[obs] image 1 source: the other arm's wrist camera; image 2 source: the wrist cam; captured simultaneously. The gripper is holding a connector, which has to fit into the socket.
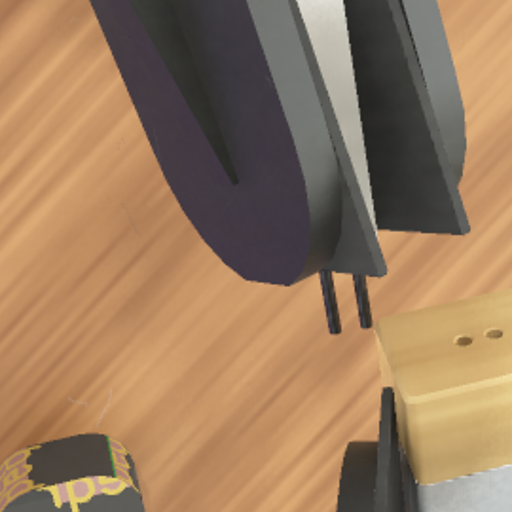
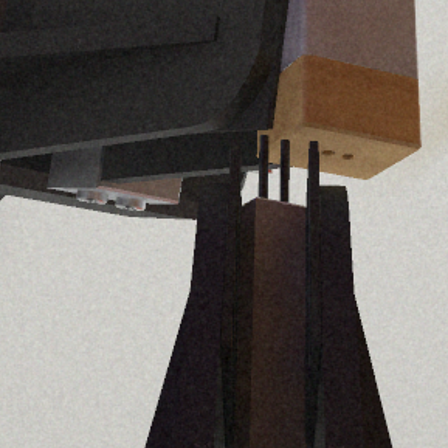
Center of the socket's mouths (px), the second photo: (337, 155)
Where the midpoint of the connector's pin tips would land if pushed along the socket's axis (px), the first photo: (353, 339)
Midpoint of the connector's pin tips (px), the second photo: (274, 138)
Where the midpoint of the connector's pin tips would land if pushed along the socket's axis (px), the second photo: (275, 129)
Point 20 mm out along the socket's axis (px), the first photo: (455, 107)
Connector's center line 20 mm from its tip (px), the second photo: (271, 327)
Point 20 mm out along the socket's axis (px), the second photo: (339, 333)
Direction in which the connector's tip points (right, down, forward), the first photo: [0.09, 0.84, 0.54]

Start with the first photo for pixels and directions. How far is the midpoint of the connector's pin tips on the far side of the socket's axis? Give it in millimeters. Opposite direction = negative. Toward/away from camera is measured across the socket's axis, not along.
2
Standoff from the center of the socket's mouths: 1 mm
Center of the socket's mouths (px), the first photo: (479, 336)

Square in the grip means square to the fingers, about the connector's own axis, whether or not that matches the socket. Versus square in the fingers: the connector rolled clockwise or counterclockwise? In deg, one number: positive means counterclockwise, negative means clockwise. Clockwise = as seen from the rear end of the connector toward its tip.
-29
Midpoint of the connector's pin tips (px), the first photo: (351, 328)

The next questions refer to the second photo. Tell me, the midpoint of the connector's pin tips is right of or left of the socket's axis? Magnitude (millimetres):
7 mm left

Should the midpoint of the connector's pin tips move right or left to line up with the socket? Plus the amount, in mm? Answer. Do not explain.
7 mm right
